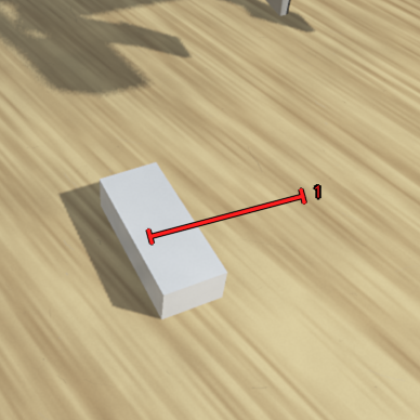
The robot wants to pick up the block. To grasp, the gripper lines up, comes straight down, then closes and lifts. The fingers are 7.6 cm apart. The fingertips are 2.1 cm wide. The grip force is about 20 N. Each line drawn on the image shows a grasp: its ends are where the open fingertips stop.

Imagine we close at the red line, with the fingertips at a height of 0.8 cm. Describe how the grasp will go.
A finger hits the block on the way in.
